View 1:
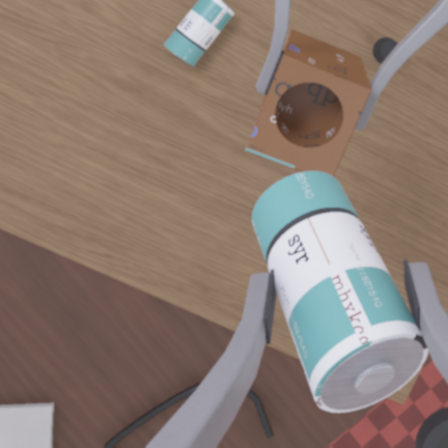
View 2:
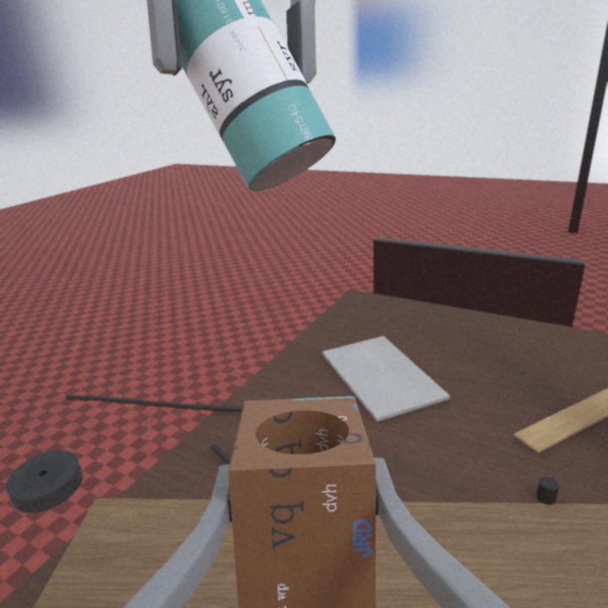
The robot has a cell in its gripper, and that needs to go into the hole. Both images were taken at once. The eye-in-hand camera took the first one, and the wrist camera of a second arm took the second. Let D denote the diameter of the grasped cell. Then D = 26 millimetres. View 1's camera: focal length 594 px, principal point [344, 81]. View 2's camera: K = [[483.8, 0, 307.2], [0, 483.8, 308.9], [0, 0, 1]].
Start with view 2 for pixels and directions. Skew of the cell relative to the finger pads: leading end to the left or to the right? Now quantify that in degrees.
19° right
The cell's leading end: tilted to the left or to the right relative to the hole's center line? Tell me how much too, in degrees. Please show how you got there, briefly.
Leading end at [293, 165]
30 mm back along its center line: [237, 63]
If it were straight, that would be at [288, 38]
The difference has a component of 53.3 px to the left
At about 3.97 px/mm, that's 53.3 / 3.97 = 13.4 mm
Its back end leans asin(13.4 / 30) = 27° that way, so its leading end points to the right
Final answer: 27° right
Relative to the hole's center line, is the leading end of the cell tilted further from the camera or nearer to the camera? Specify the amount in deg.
12° nearer
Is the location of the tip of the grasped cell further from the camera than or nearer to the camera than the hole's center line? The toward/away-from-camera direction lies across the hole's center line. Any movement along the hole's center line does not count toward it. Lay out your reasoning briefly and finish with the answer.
View 2: leading end at [293, 165], hole at [302, 430]
View 1: leading end at [298, 206], hole at [309, 115]
Let g be the gap along the axis, d the offset away from view 2's camera, and s the offset to the right in view 2
s ≈ 0.2 mm
In view 2 it looks 66.7 mm out along the axis: 0.89 g + 0.45 d = 66.7
In view 1 it looks 24.9 mm out along the axis: 0.29 g + 0.91 d - 0.31 s = 24.9
Solving: g = 72.8 mm, d = 4.2 mm
Final answer: further
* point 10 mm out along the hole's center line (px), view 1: [308, 123]
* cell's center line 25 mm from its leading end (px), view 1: [331, 280]
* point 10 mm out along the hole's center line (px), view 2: [301, 397]
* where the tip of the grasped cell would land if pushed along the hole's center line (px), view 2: [302, 423]
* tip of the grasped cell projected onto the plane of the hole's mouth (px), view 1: [304, 124]
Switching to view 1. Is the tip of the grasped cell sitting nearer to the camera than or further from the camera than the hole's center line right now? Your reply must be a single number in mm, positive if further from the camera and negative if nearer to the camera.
+3.9
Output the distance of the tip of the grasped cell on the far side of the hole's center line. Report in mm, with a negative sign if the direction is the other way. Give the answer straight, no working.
+3.9
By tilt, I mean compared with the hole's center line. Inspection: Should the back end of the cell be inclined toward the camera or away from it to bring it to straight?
The back end should be inclined 20° toward the camera.
